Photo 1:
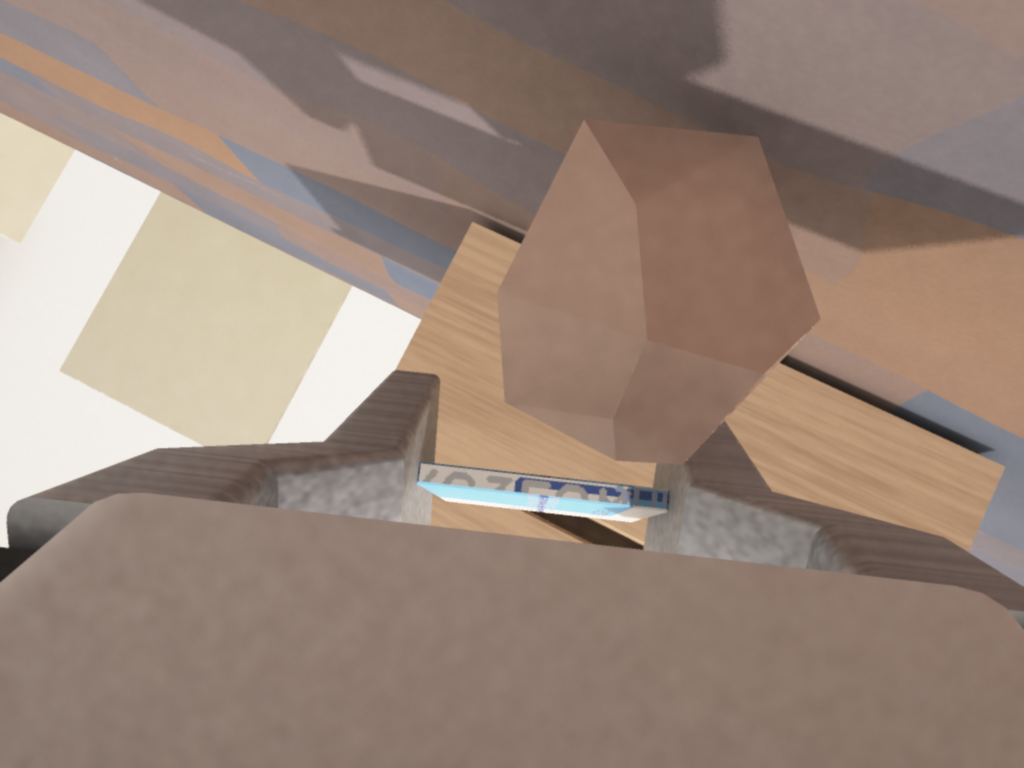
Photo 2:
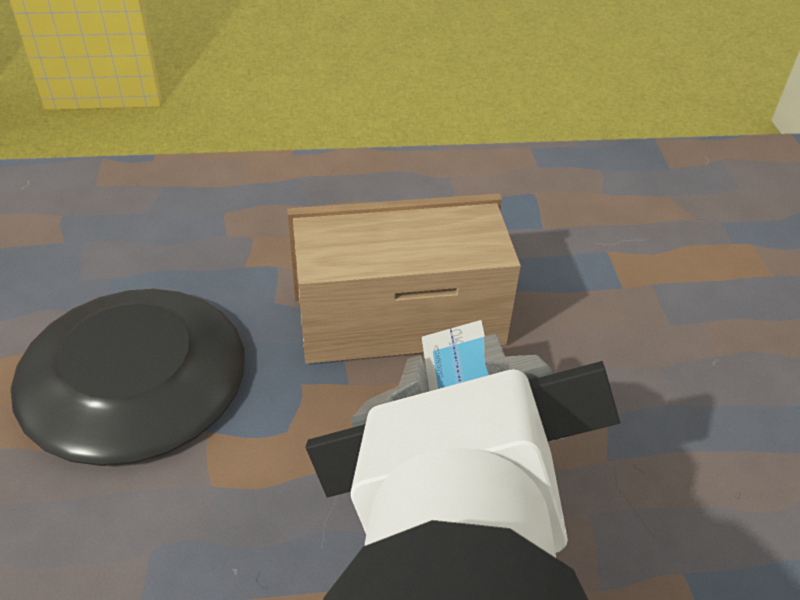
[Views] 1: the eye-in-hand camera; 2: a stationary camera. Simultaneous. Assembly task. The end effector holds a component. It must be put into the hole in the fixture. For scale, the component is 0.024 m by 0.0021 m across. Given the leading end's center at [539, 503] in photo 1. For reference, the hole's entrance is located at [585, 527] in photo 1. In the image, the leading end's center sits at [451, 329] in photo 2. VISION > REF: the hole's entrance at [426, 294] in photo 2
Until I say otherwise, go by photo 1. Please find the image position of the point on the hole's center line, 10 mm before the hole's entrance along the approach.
[584, 527]
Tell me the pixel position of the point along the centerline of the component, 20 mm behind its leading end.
[541, 493]
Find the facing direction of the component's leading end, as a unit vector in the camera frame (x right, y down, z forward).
[0.02, 0.18, 0.98]
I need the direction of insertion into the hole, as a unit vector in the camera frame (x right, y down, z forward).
[0.09, 0.16, 0.98]
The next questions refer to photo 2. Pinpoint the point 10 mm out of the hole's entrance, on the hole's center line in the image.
[430, 311]
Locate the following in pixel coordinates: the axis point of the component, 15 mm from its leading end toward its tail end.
[457, 360]
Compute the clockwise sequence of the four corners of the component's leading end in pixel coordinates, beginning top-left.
[421, 336], [481, 319], [482, 323], [423, 339]
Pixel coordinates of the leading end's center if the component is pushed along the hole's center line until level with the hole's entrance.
[442, 293]
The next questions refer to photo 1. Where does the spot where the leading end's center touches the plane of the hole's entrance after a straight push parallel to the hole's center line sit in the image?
[547, 508]
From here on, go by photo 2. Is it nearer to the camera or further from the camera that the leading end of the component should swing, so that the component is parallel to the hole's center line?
further
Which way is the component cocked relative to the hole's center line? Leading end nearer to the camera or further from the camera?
nearer
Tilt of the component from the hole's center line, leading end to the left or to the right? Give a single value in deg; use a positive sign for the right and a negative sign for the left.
4
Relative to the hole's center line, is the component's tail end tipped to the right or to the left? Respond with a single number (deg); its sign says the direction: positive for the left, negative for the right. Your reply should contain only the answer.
4
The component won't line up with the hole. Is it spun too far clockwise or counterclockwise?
It's spun 20° too far counterclockwise.
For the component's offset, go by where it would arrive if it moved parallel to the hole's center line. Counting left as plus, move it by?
6.2 mm
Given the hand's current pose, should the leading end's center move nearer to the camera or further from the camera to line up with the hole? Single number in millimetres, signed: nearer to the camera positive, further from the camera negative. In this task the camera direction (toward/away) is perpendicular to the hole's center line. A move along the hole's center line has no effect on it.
1.6
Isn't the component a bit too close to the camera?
No
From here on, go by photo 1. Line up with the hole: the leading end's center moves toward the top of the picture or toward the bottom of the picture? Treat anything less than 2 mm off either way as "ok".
down
